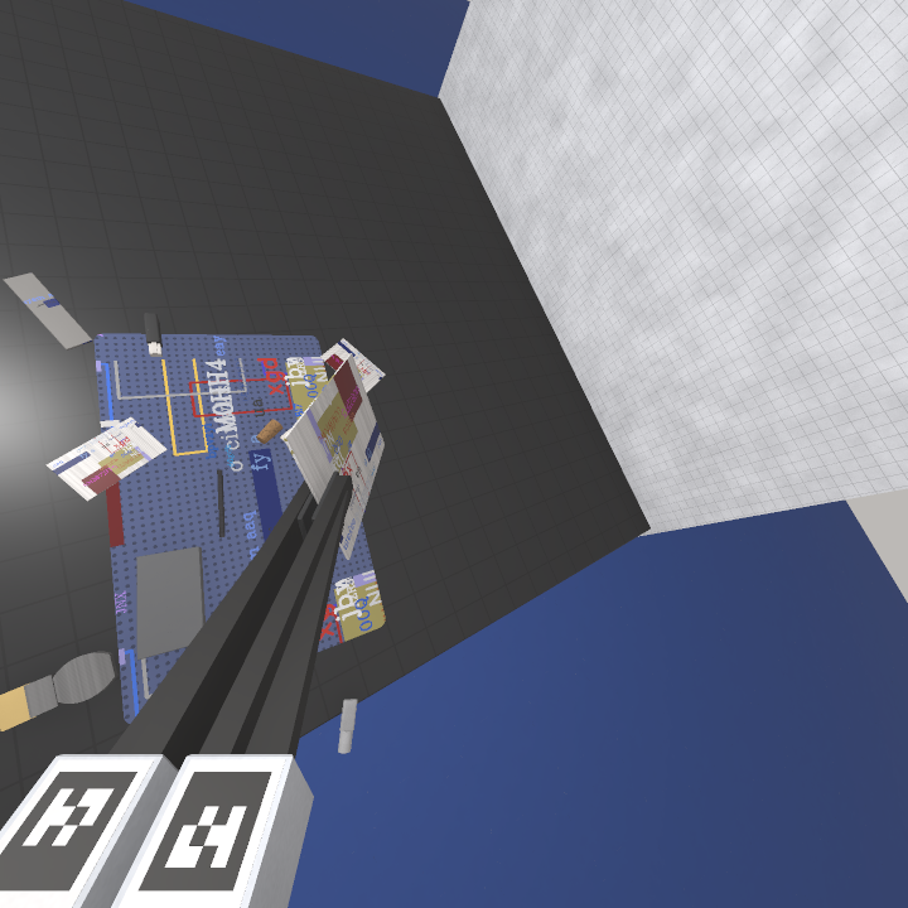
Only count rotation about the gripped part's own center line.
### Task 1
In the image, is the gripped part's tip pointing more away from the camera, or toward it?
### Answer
away

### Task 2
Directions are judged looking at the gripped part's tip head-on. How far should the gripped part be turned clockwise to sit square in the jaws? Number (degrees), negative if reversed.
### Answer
-12
